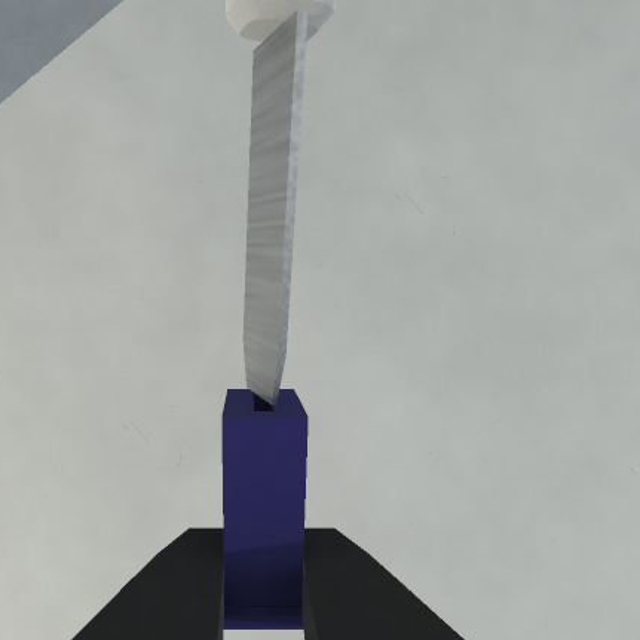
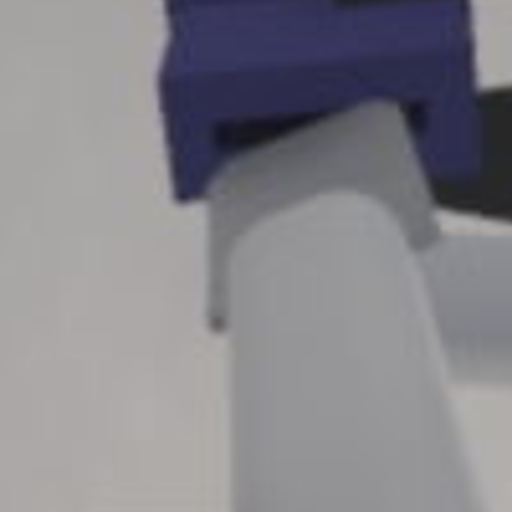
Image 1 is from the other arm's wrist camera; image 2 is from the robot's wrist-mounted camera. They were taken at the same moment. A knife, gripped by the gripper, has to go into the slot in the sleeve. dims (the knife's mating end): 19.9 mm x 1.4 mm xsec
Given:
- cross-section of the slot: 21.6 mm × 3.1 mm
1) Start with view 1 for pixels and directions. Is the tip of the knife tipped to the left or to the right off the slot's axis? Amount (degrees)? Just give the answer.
2° left
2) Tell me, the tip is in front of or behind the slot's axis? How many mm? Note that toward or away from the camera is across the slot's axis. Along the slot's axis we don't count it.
1.8 mm behind
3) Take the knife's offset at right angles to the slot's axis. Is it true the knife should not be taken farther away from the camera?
Yes
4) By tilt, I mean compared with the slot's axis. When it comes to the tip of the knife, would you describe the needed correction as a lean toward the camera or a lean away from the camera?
Toward
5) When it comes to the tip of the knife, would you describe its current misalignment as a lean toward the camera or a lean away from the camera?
Away
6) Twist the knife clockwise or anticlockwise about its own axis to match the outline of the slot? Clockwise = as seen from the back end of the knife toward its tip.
clockwise
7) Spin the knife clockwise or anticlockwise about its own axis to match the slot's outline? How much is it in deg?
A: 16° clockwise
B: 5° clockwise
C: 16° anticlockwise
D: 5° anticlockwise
A
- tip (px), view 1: [260, 395]
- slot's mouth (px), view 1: [262, 401]
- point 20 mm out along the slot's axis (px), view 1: [263, 275]
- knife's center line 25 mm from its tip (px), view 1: [268, 236]
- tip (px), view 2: [302, 133]
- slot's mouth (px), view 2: [320, 126]
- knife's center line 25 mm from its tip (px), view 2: [312, 197]
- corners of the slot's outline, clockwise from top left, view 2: [211, 122], [426, 99], [429, 130], [215, 153]
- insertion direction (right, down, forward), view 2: [0.00, -0.47, 0.88]
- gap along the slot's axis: 0.7 mm
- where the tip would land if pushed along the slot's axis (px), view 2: [302, 132]
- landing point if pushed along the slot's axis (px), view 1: [260, 399]
